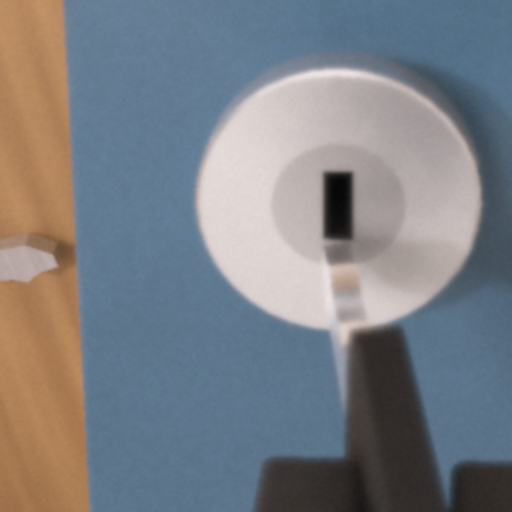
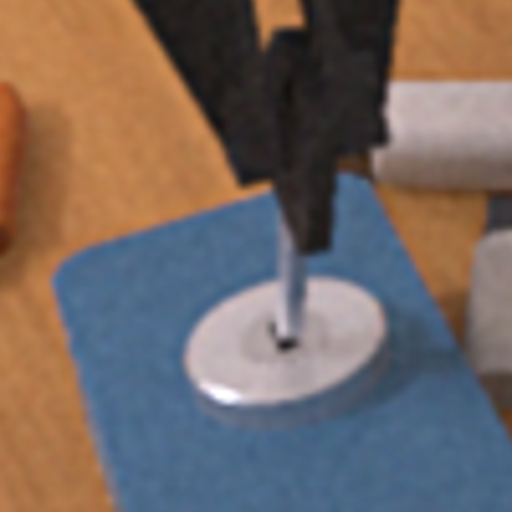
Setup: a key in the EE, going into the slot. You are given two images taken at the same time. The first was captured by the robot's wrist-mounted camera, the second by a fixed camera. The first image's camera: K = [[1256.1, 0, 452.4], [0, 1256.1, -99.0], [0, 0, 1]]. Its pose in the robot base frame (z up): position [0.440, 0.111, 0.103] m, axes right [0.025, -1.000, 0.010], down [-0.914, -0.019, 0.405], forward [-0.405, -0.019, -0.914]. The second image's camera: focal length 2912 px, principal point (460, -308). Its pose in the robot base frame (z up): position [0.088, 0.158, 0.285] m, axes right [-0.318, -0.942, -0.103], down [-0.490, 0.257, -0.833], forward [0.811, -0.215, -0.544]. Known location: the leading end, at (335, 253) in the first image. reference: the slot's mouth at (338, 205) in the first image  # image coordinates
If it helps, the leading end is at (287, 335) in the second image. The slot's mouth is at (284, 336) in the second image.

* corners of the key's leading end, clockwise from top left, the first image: (322, 245), (349, 243), (348, 260), (322, 263)
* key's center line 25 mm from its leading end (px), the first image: (377, 466)
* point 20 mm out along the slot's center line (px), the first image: (319, 325)
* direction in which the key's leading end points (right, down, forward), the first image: [-0.21, -0.38, 0.90]
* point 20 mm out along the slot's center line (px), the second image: (256, 208)
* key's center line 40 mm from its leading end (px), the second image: (303, 86)
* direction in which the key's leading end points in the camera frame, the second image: [-0.08, 0.88, 0.47]
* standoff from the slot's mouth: 2.4 mm
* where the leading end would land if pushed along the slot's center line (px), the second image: (290, 350)
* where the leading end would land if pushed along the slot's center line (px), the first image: (337, 240)
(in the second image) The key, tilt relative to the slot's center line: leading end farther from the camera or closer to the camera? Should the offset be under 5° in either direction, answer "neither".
farther
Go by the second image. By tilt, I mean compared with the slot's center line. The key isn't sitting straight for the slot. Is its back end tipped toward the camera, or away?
Toward
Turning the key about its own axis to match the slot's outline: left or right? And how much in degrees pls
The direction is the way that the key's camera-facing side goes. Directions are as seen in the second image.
right, 0.8°
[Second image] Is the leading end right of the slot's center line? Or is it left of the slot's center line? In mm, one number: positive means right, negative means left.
0.4
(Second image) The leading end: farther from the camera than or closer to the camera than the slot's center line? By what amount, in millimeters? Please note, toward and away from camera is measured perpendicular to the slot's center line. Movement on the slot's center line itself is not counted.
closer, 3.5 mm
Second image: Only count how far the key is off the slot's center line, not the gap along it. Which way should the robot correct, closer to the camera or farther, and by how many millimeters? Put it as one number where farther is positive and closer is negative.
+3.5 mm
